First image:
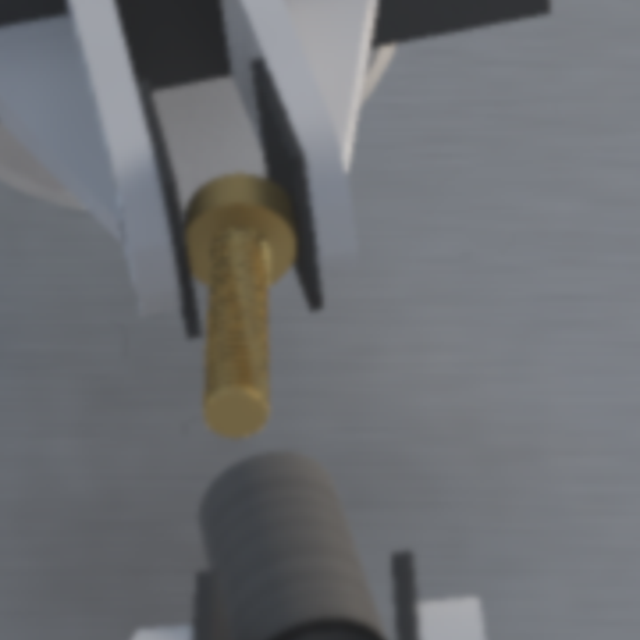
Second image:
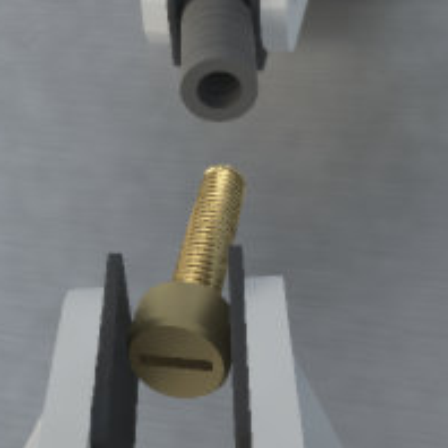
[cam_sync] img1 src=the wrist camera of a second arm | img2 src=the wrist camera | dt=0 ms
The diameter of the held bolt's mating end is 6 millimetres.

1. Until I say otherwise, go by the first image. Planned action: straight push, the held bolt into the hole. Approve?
Not yet. Swing the held bolt's rear end 11° left and 2° away from the camera, pivoting on its tip. Move the held bolt 3.1 mm toward the camera. Then guide it straight in.
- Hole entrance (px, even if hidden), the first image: (268, 508)
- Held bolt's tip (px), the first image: (236, 415)
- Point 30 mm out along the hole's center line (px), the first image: (208, 296)
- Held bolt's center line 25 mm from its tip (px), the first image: (239, 243)
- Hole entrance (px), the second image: (219, 90)
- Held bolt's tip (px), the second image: (224, 182)
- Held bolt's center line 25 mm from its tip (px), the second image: (185, 328)
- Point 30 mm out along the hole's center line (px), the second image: (224, 244)
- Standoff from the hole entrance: 15.8 mm
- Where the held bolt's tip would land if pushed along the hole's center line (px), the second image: (222, 107)
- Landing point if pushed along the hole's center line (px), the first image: (270, 538)
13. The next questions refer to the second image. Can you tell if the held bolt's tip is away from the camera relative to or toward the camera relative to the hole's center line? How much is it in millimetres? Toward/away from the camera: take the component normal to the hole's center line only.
Away, 3.1 mm
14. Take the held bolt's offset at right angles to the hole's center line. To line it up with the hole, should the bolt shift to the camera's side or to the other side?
the camera's side
